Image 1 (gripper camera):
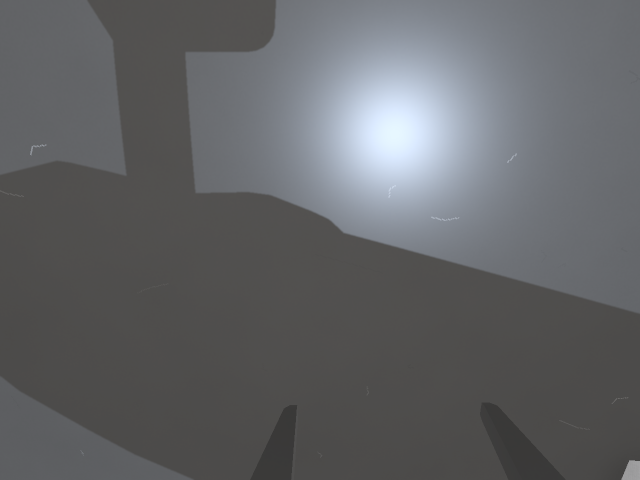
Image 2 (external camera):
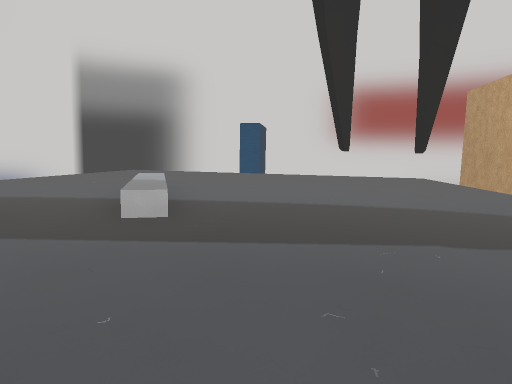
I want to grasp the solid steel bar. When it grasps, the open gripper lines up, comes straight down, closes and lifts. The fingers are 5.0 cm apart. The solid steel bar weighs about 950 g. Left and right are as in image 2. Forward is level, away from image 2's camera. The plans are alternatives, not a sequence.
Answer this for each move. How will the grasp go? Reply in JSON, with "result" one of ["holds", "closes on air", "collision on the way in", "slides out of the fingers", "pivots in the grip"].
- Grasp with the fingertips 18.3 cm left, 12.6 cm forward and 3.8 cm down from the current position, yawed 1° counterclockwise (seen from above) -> {"result": "holds"}
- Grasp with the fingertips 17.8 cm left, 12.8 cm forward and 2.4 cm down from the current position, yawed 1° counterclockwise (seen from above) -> {"result": "closes on air"}
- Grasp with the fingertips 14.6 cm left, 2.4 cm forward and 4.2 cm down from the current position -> {"result": "closes on air"}
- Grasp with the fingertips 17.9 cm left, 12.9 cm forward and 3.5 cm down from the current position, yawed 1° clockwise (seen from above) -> {"result": "holds"}
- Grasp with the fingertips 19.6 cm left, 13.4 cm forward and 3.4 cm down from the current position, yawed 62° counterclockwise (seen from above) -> {"result": "collision on the way in"}
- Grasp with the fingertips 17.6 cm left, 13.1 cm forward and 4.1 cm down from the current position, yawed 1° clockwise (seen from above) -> {"result": "holds"}
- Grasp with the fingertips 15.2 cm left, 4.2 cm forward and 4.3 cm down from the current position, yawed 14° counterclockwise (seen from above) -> {"result": "pivots in the grip"}
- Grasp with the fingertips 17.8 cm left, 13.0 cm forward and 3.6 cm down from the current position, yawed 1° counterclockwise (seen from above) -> {"result": "holds"}
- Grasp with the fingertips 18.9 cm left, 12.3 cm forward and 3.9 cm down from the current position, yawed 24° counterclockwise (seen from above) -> {"result": "collision on the way in"}
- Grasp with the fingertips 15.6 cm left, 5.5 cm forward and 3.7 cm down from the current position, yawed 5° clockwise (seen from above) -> {"result": "pivots in the grip"}
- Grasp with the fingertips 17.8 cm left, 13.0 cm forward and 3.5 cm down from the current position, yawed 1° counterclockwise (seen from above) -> {"result": "holds"}
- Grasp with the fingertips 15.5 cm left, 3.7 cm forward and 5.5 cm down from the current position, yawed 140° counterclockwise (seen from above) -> {"result": "collision on the way in"}
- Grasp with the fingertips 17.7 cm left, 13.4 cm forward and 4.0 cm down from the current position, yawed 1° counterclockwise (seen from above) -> {"result": "holds"}
